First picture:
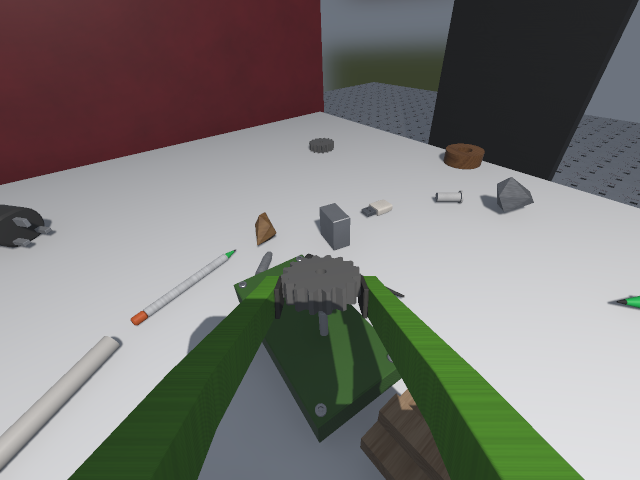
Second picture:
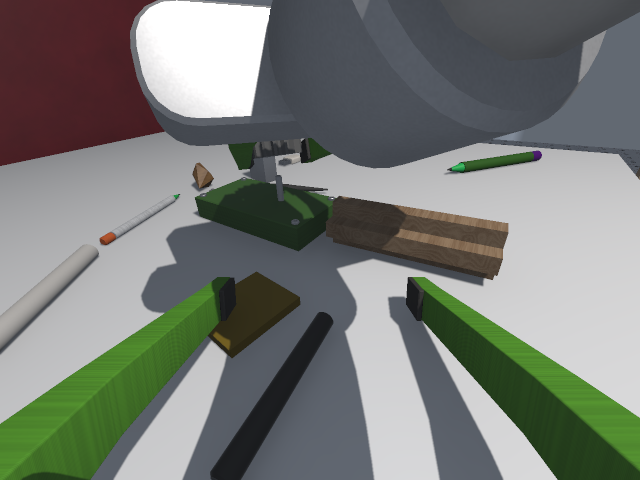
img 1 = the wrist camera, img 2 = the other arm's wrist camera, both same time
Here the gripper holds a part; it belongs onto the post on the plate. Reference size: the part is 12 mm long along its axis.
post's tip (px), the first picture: (322, 310)
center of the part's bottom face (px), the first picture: (321, 291)
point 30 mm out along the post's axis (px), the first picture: (320, 272)
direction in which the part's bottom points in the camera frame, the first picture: [0.04, 0.93, 0.37]
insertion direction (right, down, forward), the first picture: [0.04, 0.79, 0.61]
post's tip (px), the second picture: (278, 175)
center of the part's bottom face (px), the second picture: (276, 155)
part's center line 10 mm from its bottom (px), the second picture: (273, 142)
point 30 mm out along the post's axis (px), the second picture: (273, 137)
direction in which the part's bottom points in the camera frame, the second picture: [0.13, 0.95, 0.28]
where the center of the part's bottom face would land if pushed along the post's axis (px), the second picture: (278, 175)
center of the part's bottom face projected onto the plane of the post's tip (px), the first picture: (322, 311)
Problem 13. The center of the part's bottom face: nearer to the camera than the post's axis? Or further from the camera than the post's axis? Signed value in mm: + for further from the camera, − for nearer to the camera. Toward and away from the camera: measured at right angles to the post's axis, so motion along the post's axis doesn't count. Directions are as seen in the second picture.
-0.3
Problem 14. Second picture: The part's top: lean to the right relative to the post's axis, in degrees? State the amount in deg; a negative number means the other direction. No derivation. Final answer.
-3
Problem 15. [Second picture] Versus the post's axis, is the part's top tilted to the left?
yes
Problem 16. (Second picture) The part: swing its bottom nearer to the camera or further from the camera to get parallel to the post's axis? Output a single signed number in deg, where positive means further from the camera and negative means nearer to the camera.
15
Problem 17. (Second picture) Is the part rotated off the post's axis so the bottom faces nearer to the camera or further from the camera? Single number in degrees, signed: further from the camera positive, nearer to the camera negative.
-15
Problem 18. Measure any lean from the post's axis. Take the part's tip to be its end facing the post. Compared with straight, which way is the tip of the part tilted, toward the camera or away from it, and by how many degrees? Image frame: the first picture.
Toward the camera, 16°
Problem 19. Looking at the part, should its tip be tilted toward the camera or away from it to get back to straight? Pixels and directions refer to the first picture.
away
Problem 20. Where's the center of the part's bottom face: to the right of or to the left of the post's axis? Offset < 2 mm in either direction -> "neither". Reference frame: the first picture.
neither
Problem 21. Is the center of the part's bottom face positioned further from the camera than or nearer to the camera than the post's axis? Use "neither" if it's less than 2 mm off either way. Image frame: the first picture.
neither
